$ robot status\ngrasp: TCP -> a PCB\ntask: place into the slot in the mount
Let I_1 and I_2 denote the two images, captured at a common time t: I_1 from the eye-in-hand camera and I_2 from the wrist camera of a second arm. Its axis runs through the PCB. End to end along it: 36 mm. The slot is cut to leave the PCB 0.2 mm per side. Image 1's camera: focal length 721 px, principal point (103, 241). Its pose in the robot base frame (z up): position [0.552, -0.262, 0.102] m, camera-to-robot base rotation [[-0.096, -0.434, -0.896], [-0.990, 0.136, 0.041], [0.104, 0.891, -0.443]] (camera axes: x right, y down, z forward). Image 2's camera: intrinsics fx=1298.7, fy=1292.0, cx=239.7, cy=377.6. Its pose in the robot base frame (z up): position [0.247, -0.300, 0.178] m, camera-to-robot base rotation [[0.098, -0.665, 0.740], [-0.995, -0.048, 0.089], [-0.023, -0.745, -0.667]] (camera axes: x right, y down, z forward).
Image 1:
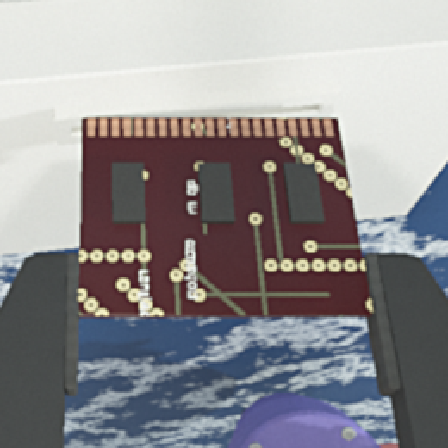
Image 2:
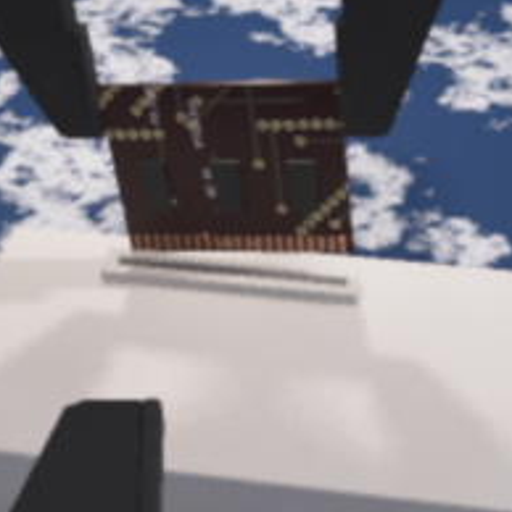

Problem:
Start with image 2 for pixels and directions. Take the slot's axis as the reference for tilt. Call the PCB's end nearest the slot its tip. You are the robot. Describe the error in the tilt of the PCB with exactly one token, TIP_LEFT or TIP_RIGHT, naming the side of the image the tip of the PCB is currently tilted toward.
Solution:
TIP_RIGHT
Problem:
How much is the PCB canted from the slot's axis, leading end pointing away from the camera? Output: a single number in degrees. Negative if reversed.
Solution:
-1
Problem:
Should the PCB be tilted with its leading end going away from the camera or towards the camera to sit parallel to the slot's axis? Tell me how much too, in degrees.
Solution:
1° away
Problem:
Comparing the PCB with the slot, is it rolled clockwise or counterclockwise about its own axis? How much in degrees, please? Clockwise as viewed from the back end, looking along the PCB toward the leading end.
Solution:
1° clockwise
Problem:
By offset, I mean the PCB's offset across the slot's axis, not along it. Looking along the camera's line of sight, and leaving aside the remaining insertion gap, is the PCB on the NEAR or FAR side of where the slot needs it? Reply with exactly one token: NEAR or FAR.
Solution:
FAR
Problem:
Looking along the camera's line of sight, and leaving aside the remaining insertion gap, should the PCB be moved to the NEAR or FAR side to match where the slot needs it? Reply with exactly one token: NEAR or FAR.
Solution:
NEAR
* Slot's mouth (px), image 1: (196, 120)
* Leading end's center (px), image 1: (209, 119)
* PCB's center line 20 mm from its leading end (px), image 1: (217, 222)
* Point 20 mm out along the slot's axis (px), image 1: (216, 219)
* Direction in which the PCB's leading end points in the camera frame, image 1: [0.00, -0.89, 0.45]
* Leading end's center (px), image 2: (241, 250)
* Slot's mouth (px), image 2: (231, 270)
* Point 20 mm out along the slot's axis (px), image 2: (228, 182)
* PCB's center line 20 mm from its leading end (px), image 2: (227, 161)
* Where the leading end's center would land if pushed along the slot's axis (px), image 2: (241, 260)
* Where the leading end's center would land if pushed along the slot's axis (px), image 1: (206, 107)
